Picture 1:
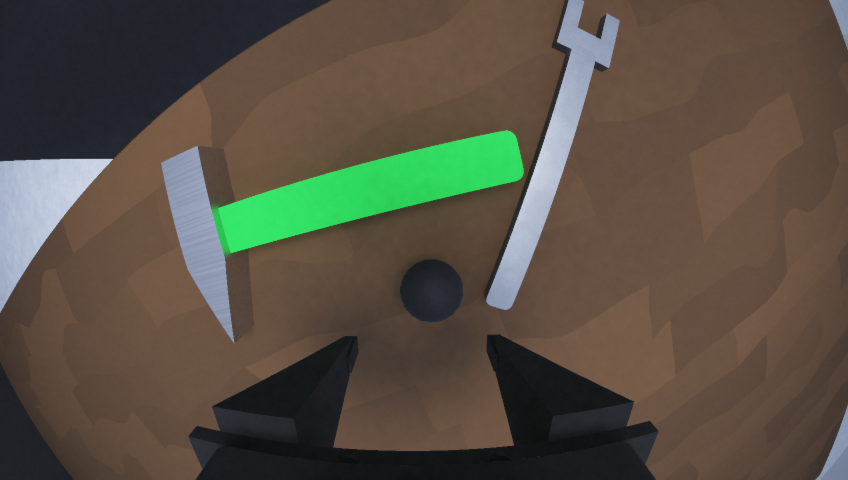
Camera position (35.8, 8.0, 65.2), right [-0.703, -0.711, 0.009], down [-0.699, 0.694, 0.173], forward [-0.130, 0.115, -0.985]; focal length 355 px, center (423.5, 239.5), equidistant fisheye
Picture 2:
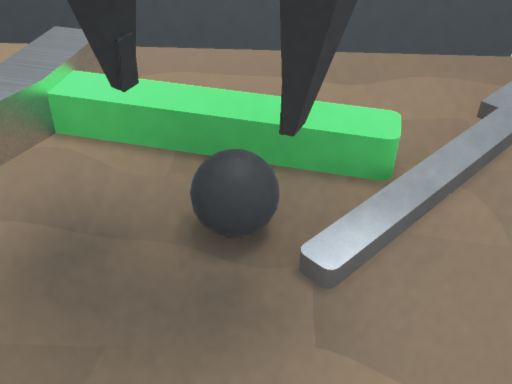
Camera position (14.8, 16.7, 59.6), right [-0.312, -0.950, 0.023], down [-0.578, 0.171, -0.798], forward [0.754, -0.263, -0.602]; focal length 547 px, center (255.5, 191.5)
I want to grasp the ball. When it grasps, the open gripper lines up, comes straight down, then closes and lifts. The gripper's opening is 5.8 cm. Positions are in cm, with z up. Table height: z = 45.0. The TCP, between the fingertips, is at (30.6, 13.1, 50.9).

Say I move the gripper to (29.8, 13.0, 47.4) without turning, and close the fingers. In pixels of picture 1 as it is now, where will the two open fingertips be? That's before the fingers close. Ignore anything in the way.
(381, 323) and (486, 321)

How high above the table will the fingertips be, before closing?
2.4 cm

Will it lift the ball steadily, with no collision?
No

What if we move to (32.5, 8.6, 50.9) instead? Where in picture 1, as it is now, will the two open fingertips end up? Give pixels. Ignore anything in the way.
(398, 245) and (535, 243)

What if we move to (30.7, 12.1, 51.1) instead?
(371, 331) and (503, 329)

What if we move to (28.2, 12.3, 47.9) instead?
(410, 338) and (516, 335)

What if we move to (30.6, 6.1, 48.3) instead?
(464, 227) and (574, 227)

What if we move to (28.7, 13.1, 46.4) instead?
(394, 330) and (494, 328)

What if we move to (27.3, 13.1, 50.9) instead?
(409, 387) and (529, 382)

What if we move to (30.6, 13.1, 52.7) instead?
(351, 363) and (494, 361)
